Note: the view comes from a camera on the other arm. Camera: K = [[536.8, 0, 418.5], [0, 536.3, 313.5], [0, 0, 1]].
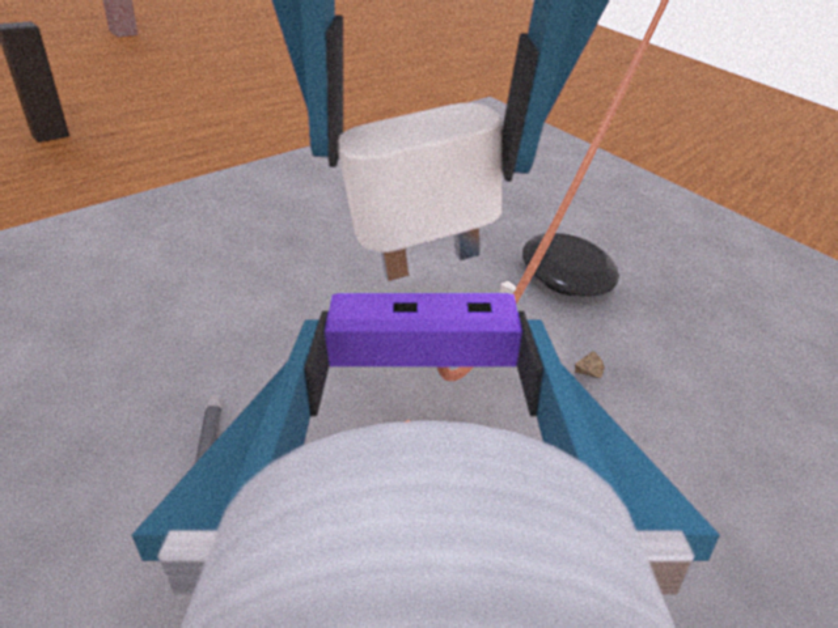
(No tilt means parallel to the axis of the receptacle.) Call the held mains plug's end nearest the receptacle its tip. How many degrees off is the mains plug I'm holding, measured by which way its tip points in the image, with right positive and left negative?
6°
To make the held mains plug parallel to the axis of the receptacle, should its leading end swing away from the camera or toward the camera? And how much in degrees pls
toward, 1°
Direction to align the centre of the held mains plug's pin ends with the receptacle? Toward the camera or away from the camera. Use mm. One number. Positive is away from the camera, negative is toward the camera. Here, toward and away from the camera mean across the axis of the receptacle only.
-5.6
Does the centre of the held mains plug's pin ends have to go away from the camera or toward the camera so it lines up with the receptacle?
toward
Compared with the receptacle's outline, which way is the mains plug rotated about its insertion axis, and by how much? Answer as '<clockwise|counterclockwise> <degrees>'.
counterclockwise 19
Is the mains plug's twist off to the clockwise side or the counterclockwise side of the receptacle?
counterclockwise
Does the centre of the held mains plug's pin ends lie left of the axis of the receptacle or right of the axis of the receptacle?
left
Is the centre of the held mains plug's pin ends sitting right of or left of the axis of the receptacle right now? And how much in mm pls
left, 3.2 mm
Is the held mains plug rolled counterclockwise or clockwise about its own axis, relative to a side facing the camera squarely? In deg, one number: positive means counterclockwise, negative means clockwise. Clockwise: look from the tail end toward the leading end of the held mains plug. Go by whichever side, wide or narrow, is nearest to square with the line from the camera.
+17
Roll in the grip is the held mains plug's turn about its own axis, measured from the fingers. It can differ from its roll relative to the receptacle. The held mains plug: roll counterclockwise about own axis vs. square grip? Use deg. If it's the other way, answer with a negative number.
+19
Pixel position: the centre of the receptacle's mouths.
(442, 307)
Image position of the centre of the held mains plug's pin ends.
(432, 265)
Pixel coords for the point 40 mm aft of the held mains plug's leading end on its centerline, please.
(419, 132)
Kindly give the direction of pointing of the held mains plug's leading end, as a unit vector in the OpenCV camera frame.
[0.10, 0.75, 0.65]
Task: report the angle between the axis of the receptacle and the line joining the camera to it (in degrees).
51°
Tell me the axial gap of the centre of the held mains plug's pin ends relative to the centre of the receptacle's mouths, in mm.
10.9 mm
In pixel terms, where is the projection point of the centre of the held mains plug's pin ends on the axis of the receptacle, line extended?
(443, 277)
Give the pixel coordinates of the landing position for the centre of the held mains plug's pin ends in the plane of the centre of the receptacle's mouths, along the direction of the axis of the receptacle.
(432, 295)
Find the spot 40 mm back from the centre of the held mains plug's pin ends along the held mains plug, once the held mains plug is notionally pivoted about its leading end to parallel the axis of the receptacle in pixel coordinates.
(435, 130)
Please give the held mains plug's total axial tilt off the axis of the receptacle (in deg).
6°
